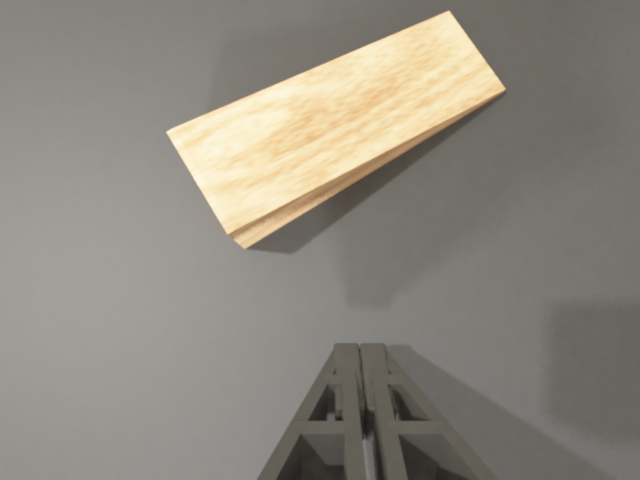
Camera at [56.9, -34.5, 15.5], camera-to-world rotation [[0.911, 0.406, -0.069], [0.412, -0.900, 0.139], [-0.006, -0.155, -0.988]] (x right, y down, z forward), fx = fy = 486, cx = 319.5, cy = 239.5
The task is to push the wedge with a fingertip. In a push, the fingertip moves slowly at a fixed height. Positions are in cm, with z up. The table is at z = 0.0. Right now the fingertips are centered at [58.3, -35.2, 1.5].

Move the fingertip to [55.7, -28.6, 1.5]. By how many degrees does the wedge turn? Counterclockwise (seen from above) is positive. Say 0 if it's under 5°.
23

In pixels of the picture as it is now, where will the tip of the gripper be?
[370, 118]

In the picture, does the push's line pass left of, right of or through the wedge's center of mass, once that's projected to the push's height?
Right of it
